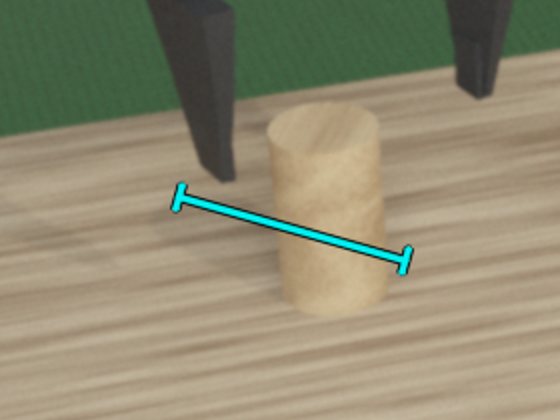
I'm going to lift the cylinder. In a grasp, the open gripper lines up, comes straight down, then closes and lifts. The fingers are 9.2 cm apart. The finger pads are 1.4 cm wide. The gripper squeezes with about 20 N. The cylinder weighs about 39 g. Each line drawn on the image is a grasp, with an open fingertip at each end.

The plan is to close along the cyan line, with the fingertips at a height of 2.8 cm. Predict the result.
It's held firmly, and lifts cleanly.
